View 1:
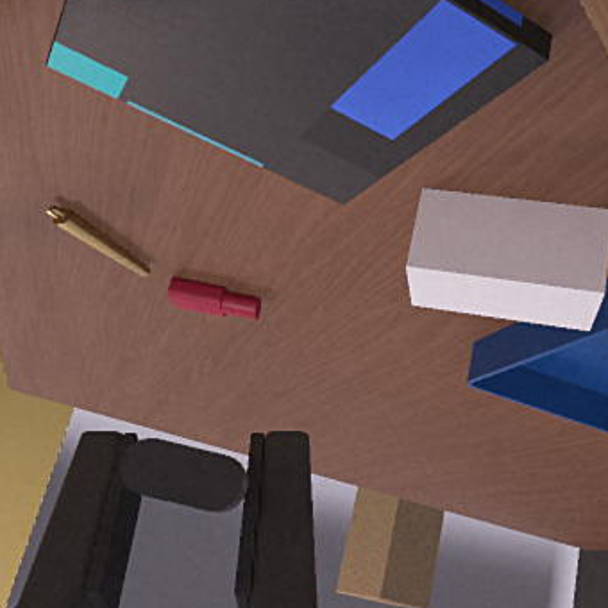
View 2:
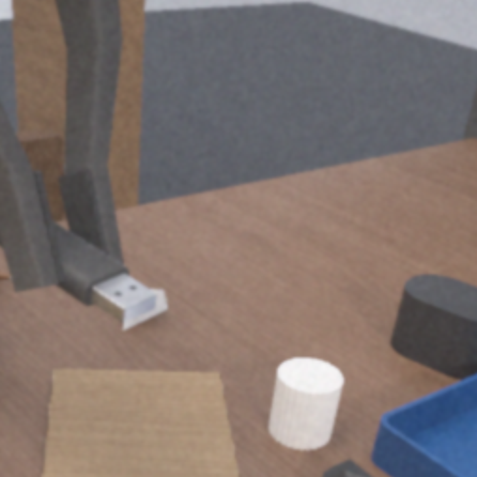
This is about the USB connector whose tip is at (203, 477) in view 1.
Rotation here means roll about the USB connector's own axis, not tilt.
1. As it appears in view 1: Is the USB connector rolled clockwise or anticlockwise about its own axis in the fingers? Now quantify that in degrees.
clockwise, 13°
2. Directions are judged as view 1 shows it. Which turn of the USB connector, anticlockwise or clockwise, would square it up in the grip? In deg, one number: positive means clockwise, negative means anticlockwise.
-13
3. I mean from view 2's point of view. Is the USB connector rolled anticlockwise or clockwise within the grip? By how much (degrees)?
anticlockwise, 13°
